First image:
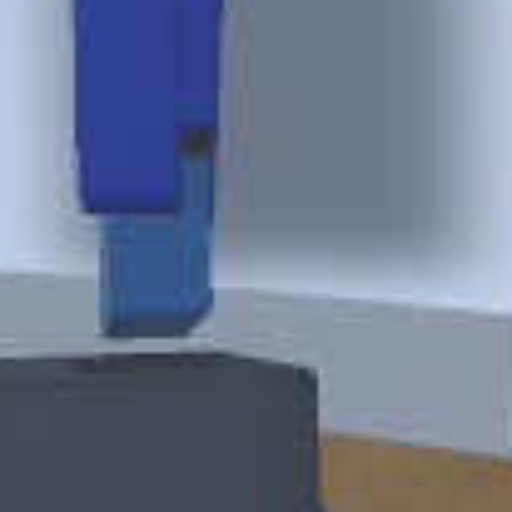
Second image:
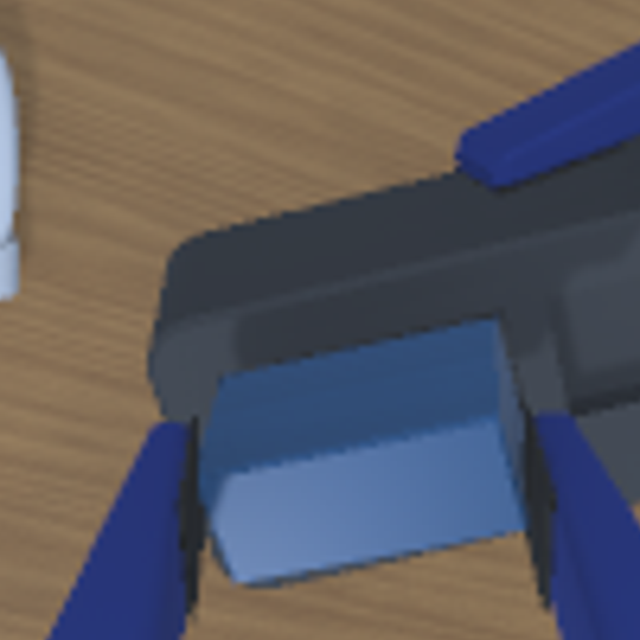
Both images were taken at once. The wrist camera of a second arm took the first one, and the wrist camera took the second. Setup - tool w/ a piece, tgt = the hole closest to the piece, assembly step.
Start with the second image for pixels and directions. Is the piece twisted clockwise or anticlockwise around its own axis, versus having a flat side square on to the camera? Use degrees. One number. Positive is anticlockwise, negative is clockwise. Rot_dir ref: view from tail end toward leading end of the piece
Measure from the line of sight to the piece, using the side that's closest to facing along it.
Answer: 22

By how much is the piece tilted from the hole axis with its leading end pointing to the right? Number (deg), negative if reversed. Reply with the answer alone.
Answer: 6

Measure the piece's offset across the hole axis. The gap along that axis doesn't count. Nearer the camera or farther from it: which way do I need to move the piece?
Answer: Farther from it.

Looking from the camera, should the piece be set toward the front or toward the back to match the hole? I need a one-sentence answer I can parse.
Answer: It should be set toward the back.

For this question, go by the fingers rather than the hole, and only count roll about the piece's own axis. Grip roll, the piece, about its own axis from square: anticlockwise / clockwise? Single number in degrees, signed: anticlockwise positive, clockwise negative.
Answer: 15

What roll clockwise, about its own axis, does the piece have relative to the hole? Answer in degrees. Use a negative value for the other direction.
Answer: -2
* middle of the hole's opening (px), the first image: (133, 356)
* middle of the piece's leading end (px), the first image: (152, 328)
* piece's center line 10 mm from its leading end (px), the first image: (150, 267)
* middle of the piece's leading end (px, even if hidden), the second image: (373, 398)
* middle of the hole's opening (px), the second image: (375, 403)
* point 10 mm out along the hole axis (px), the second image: (379, 443)
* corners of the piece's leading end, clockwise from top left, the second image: (228, 377), (492, 320), (518, 418), (263, 470)
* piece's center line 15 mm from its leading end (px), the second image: (365, 463)
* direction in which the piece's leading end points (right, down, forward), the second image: [0.02, -0.45, 0.89]
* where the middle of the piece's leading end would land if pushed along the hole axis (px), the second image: (372, 381)
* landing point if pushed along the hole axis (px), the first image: (153, 356)

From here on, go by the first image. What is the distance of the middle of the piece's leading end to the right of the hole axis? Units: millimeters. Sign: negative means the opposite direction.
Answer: 3

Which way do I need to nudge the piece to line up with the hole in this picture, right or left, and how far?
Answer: Left, 3 mm
